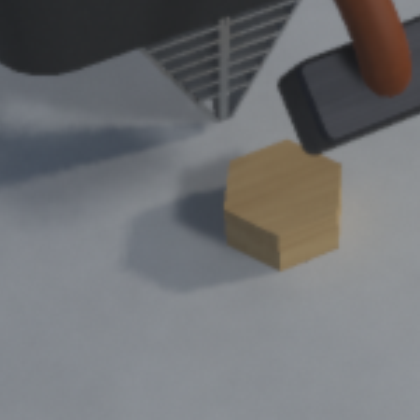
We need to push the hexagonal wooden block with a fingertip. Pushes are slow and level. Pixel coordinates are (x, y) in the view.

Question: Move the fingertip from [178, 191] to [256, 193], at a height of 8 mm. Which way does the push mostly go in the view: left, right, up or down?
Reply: right

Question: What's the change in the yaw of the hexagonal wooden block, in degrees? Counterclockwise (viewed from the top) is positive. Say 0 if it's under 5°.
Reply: -18
